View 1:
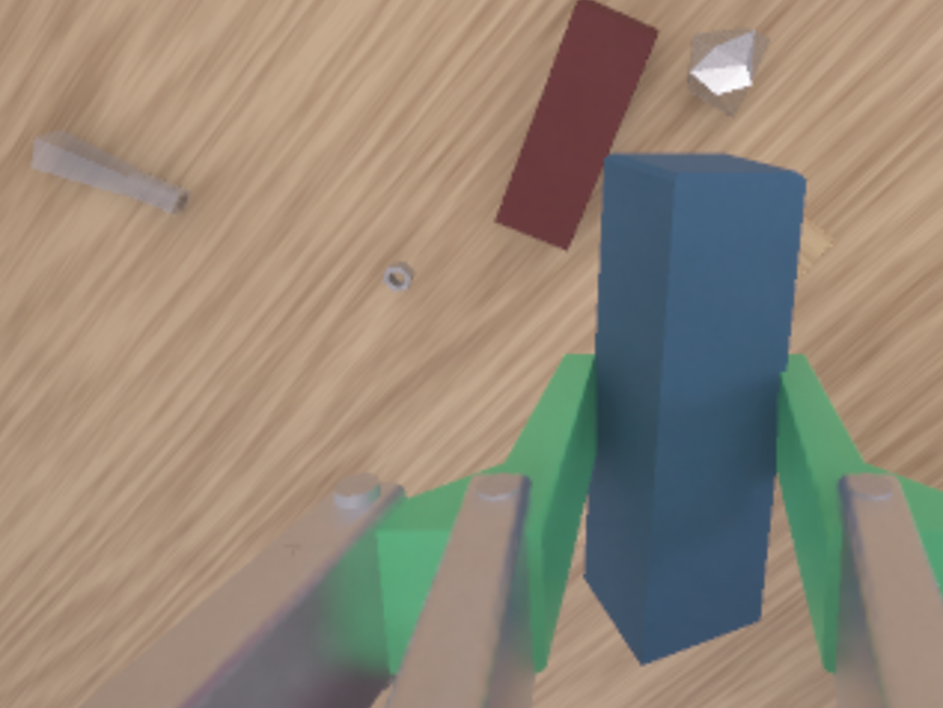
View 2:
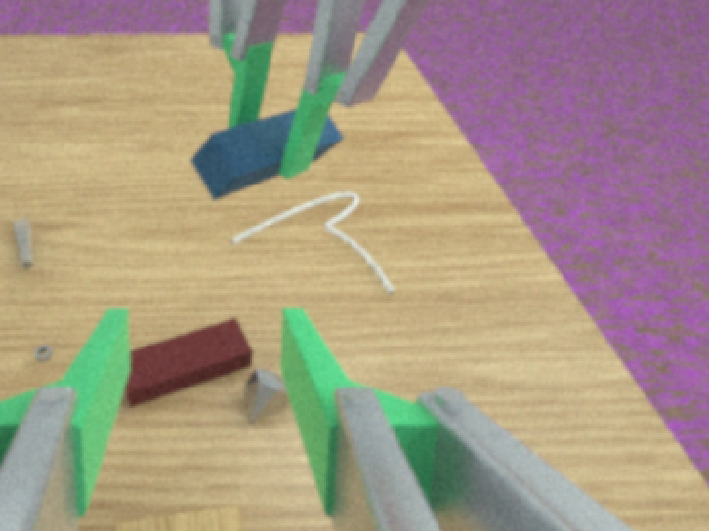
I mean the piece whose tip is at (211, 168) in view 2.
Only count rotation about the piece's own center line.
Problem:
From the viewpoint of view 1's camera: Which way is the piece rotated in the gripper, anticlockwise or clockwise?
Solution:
Anticlockwise

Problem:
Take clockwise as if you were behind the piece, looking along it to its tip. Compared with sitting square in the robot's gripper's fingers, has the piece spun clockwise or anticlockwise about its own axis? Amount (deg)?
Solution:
30 degrees anticlockwise

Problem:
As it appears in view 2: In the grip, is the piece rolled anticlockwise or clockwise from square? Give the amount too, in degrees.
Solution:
30 degrees clockwise
